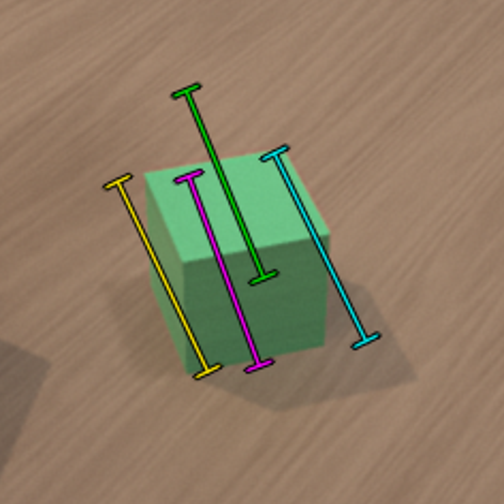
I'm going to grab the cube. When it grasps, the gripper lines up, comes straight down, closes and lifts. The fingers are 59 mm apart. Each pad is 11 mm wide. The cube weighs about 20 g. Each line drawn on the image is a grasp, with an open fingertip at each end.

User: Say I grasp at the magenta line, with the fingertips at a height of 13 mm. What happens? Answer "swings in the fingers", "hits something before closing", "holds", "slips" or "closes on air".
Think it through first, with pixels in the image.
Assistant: Open fingertips: [188, 176] and [259, 365]
Way in: clear.
The fingers overlap it by 15 mm from their tips.
Width at the pads: 27 mm
Once gripped, the pads press on it head-on.
Weight: about 20 g
Center of mass: [235, 260], 3 mm horizontally from the middle of where it's gripped
The pads can hold that.
Answer: holds
